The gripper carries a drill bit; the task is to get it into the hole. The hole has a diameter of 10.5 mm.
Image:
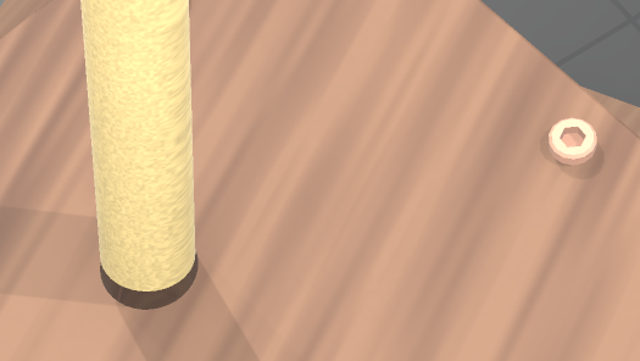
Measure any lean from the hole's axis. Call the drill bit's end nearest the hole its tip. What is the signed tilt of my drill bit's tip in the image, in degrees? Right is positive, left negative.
-8°
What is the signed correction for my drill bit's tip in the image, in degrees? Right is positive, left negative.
8°
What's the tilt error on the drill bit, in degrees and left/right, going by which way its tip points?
8° left
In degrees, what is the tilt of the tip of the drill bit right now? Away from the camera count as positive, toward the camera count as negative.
-9°
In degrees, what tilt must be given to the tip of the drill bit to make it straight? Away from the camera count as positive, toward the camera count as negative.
+9°
